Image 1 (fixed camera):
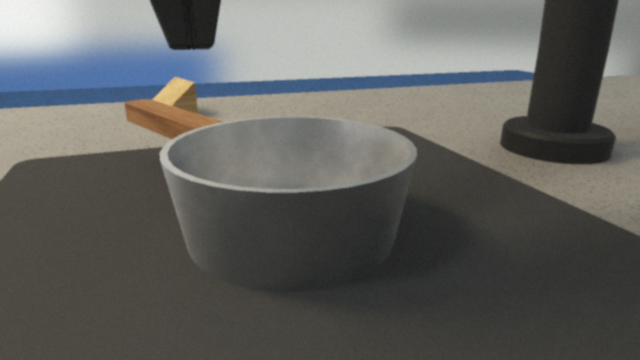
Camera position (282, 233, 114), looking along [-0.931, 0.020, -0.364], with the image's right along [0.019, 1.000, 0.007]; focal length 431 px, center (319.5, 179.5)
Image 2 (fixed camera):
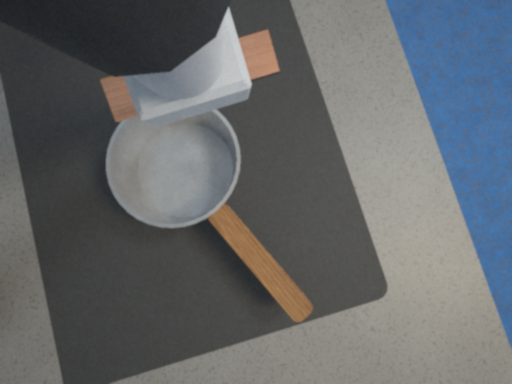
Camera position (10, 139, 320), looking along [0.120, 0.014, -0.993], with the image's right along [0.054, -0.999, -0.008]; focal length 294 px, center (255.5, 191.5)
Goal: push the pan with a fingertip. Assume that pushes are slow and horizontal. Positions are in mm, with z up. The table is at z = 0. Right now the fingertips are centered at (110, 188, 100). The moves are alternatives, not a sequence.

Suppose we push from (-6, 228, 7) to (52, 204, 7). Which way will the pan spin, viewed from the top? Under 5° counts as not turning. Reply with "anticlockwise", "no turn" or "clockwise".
anticlockwise

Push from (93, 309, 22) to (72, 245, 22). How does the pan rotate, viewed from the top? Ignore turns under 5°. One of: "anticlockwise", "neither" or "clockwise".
neither

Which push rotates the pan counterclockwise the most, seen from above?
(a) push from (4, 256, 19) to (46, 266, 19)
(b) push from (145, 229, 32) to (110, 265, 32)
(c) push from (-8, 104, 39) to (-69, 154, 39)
(b)
